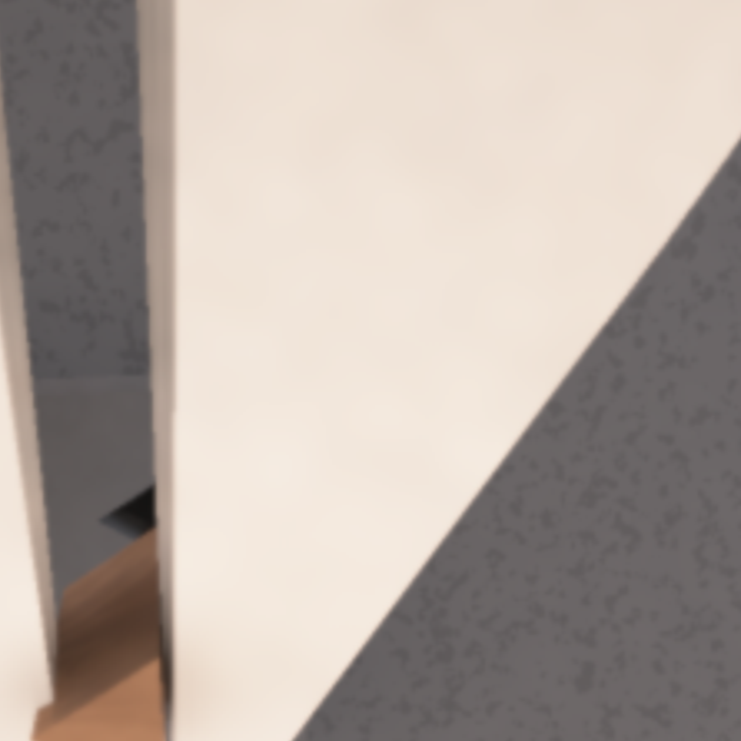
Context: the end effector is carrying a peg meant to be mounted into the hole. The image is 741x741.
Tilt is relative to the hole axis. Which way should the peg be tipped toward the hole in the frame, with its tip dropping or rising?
dropping
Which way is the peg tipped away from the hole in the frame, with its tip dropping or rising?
rising
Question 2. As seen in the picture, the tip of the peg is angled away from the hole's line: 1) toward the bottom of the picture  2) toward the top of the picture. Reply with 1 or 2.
2
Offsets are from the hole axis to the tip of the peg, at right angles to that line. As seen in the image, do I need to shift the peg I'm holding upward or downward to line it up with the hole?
upward
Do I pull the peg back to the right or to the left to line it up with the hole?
right
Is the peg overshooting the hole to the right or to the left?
left
